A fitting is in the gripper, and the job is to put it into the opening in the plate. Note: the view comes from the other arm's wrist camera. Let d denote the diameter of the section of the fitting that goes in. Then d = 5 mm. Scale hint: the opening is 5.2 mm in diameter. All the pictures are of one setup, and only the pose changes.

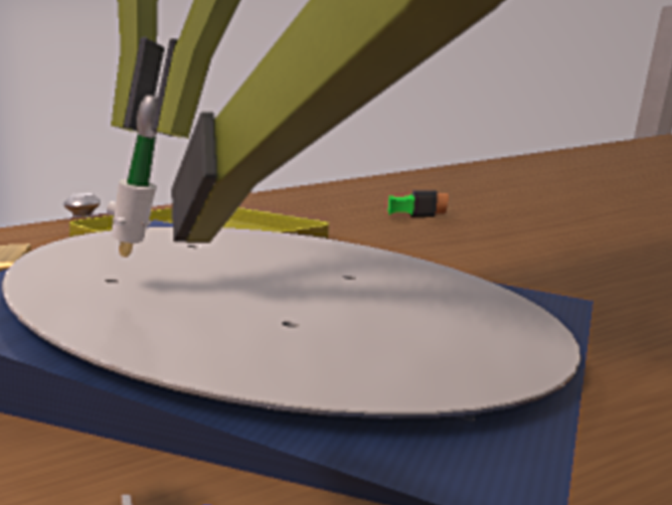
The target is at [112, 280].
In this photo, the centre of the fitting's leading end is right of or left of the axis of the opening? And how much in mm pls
3.6 mm right

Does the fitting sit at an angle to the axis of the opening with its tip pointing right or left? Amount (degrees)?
5° left

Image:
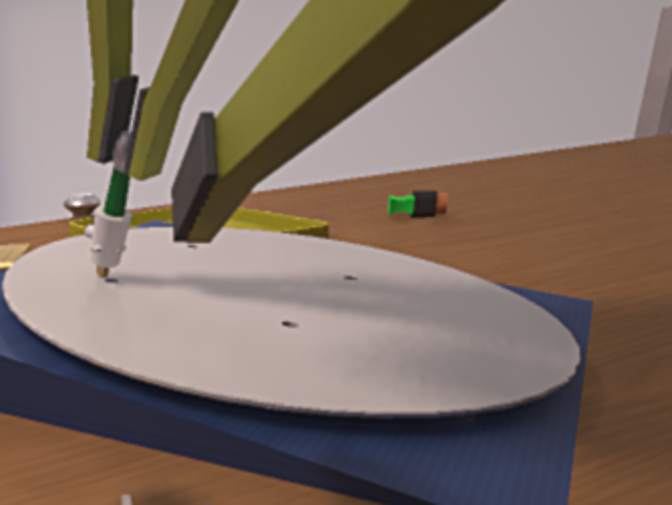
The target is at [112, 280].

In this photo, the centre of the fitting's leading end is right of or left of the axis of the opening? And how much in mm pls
4.0 mm left

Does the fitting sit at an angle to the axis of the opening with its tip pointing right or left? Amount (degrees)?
6° left

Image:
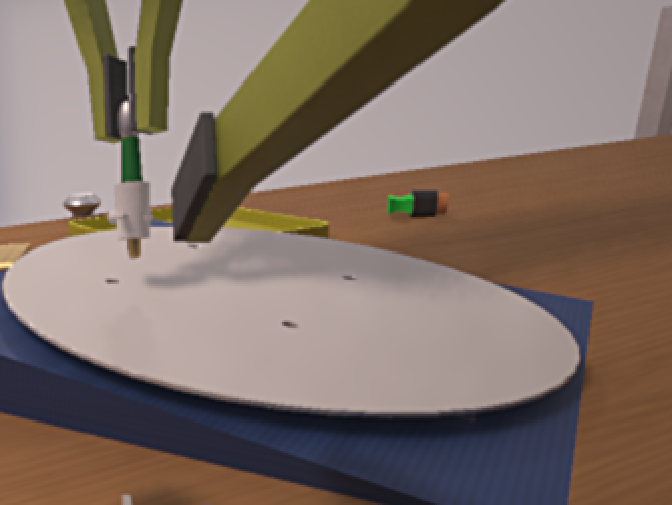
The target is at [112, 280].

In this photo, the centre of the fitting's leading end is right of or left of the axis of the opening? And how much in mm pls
7.4 mm right

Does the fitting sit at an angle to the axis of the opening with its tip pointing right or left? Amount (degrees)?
7° right

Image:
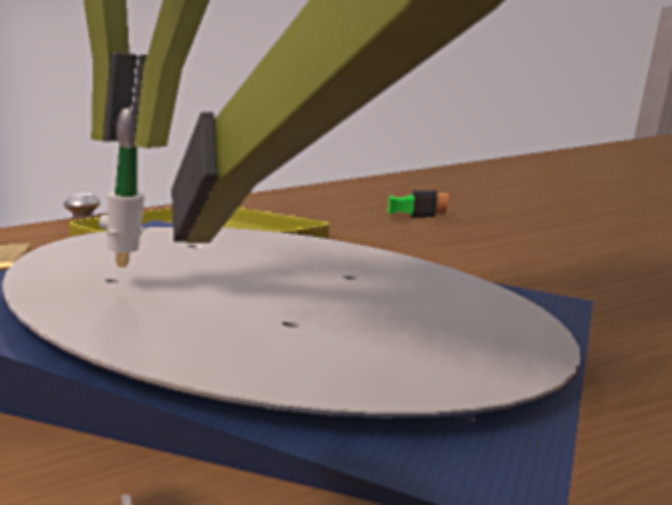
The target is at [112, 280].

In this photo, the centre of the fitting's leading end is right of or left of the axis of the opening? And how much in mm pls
3.2 mm right

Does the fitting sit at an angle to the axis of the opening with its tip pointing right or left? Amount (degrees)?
2° right

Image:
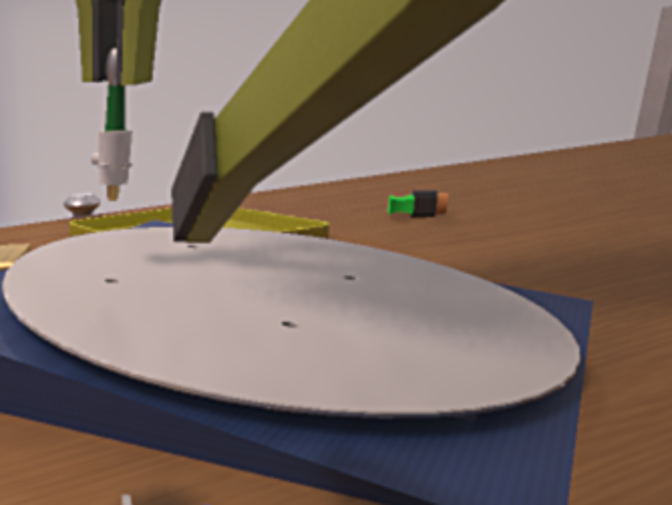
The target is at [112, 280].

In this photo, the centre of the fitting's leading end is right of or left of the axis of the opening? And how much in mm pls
2.3 mm left

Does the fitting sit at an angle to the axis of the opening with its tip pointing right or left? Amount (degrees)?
2° right

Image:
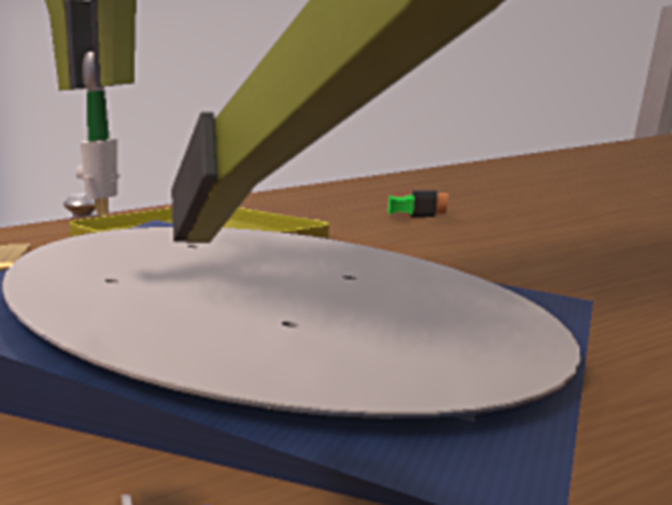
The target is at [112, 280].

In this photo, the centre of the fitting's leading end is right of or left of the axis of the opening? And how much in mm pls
5.3 mm left

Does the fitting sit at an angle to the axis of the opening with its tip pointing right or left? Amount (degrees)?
7° right

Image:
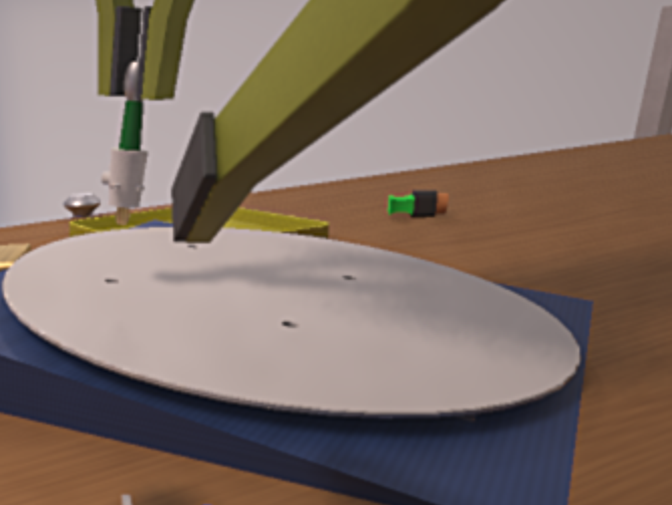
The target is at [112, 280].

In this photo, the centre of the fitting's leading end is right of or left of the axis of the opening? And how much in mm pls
1.8 mm right

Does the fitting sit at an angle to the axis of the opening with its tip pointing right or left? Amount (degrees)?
1° left

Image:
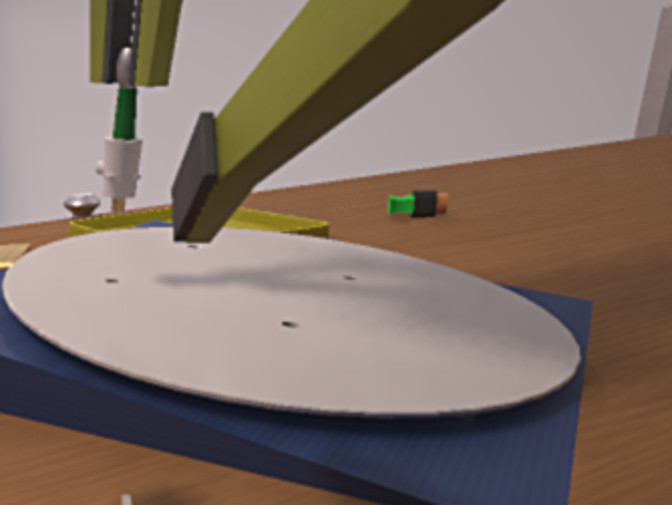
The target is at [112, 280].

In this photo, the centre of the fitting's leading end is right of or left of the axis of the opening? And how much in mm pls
0.0 mm

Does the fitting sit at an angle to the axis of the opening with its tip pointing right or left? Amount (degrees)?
0°
